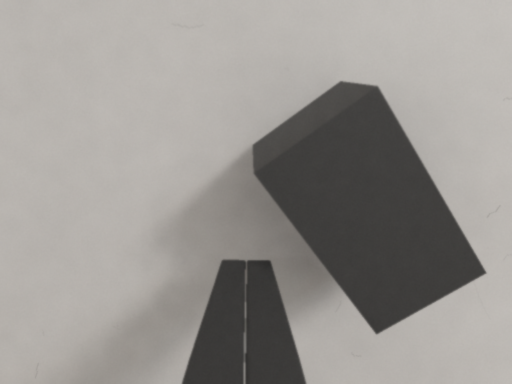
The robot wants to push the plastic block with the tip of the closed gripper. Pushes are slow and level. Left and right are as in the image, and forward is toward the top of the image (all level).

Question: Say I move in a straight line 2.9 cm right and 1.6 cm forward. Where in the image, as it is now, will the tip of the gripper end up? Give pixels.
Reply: (355, 222)

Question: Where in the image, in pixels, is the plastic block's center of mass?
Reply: (357, 202)

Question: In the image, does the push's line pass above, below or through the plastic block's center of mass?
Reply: Below it

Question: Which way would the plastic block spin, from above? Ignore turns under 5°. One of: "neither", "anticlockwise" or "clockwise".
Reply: anticlockwise
